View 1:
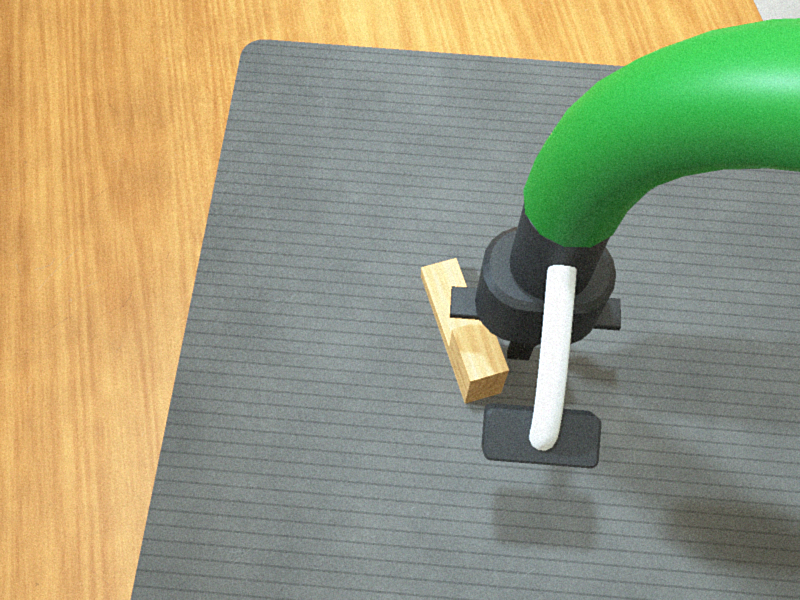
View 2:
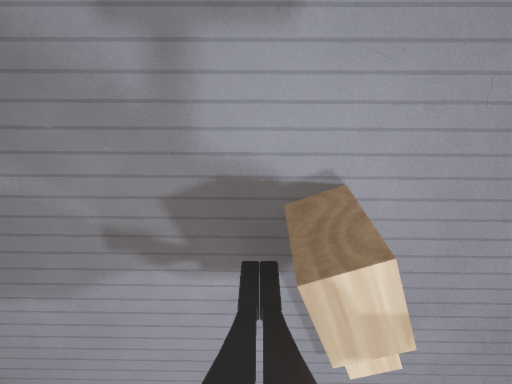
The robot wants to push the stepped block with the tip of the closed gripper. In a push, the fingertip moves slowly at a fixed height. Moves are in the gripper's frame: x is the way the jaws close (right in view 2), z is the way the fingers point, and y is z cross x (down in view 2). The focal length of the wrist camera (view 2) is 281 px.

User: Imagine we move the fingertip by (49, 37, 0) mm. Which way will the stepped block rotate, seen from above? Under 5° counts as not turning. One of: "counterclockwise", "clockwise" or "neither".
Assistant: counterclockwise

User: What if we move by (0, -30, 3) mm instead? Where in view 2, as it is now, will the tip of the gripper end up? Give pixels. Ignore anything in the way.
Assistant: (259, 200)
